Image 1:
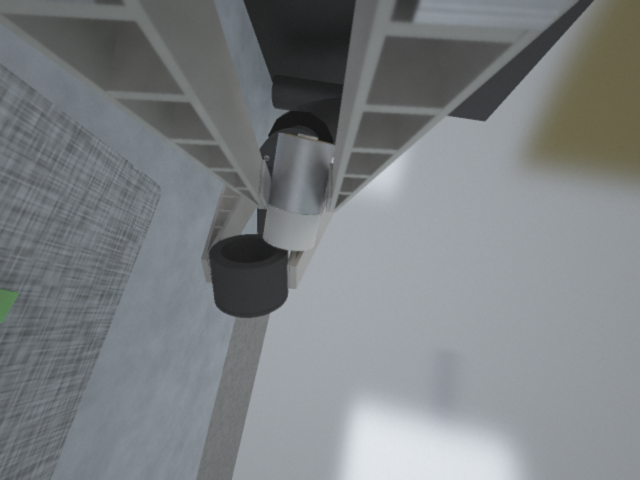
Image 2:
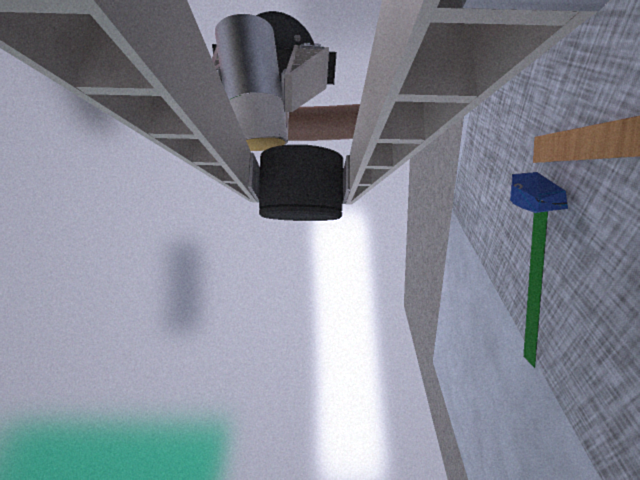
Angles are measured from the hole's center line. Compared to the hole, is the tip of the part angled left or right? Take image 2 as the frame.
Right.
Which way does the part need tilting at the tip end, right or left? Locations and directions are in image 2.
Left
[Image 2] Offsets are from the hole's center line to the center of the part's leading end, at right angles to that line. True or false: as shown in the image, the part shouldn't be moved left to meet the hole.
True
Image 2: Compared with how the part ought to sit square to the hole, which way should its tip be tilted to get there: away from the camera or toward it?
Toward it
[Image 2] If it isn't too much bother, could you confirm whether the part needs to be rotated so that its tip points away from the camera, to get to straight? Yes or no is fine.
No
